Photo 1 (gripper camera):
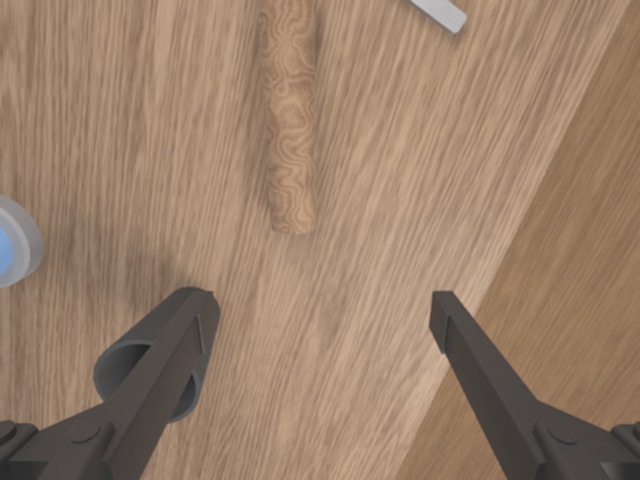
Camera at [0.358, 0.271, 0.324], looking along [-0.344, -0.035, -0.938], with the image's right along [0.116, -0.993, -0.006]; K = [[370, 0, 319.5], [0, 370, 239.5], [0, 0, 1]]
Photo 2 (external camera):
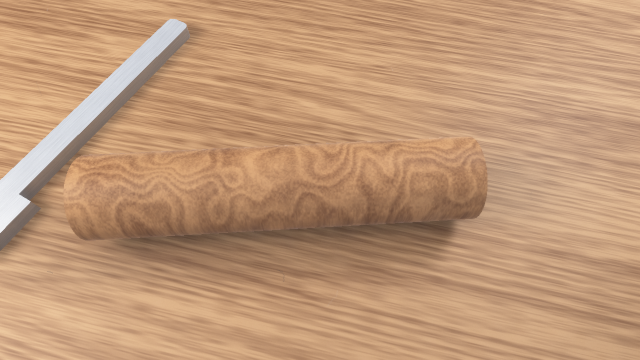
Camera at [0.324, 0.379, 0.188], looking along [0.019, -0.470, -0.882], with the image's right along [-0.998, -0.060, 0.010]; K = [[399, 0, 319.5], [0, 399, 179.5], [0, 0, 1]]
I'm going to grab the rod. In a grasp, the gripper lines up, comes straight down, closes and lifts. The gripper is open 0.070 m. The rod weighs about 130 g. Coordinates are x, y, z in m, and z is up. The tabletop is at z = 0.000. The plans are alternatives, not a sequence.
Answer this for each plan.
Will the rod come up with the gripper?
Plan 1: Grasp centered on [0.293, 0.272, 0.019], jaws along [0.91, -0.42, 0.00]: No
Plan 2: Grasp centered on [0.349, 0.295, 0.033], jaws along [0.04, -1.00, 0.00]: No
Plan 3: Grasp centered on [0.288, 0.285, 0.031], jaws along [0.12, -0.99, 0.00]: No
